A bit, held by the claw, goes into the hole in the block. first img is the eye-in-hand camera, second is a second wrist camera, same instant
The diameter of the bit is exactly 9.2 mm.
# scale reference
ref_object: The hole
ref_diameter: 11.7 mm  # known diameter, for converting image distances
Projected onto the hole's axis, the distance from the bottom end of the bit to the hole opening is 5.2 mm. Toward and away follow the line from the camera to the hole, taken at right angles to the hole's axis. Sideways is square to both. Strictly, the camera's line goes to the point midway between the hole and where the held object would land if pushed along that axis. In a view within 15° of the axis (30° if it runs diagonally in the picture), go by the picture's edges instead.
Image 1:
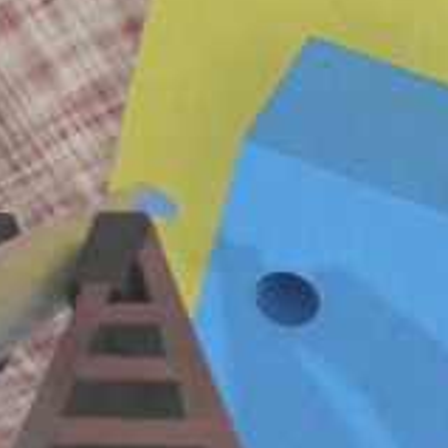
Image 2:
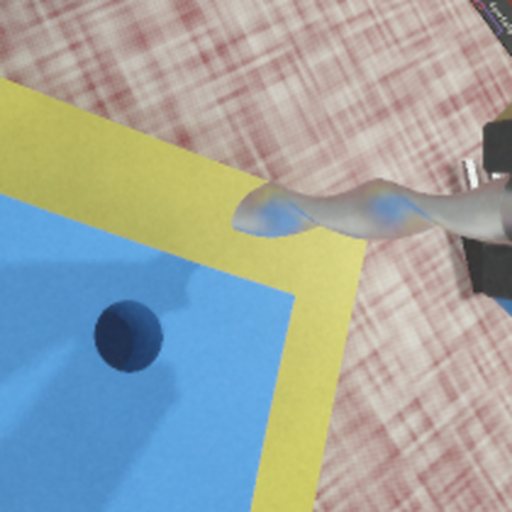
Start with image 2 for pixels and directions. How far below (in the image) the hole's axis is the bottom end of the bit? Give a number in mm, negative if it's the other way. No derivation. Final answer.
-11.4

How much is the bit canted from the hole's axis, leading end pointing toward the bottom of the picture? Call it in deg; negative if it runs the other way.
-16

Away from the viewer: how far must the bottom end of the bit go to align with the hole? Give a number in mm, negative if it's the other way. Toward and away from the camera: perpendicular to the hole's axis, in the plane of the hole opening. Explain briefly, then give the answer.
Image 2: leading end at (247, 209), hole at (128, 336)
Image 1: leading end at (155, 202), hole at (286, 299)
Let g be the gap along the axis, d the offset away from image 2's camera, and s the offset downward in image 2
s ≈ -11.4 mm
In image 2 it looks 24.2 mm out along the axis: 0.21 g + 0.96 d + 0.18 s = 24.2
In image 1 it looks -6.2 mm out along the axis: 0.59 g - 0.59 d - 0.55 s = -6.2
Solving: g = 5.1 mm, d = 26.2 mm
Final answer: -26.2

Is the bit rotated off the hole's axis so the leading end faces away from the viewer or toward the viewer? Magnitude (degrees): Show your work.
Leading end at (247, 209)
50 mm back along its center line: (499, 209)
If it were straight, that would be at (391, 134)
The difference has a component of 90.6 px away from the viewer
At about 6.54 px/mm, that's 90.6 / 6.54 = 13.9 mm
Its rear end leans asin(13.9 / 50) = 16° that way, so its leading end points toward the viewer
Final answer: 16° toward
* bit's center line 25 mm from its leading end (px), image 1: (120, 223)
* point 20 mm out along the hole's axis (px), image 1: (258, 368)
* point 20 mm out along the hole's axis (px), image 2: (157, 329)
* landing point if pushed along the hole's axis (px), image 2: (237, 214)
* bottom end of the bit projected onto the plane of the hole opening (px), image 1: (165, 187)
